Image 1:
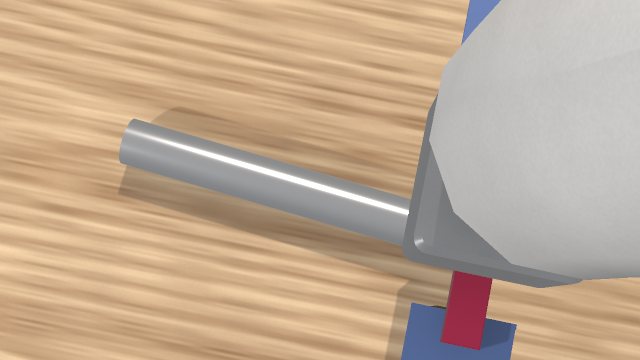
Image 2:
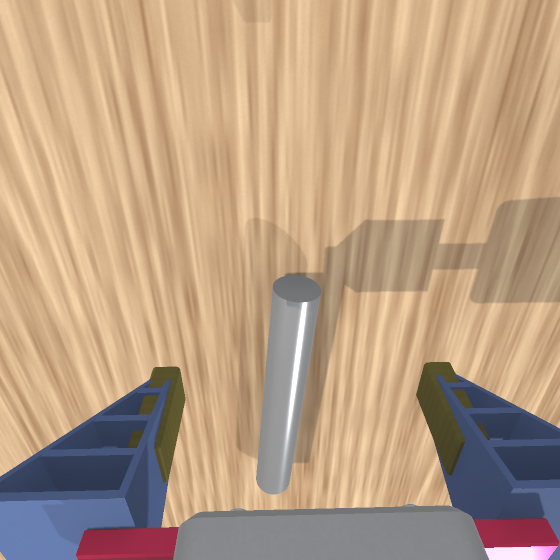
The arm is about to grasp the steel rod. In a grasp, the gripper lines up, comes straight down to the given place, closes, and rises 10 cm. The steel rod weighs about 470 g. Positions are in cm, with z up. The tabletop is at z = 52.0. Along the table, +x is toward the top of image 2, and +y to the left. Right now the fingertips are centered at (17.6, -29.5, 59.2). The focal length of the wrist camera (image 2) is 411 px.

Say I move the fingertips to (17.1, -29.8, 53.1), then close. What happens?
It swings in the fingers, since they grip too far from its center of mass.

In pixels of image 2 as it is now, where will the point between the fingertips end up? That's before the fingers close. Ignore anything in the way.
(299, 289)

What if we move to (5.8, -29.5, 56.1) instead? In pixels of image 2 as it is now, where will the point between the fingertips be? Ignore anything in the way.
(291, 488)

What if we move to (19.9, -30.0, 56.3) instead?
(312, 276)

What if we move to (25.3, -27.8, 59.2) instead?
(239, 148)

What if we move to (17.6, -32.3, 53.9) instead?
(356, 290)
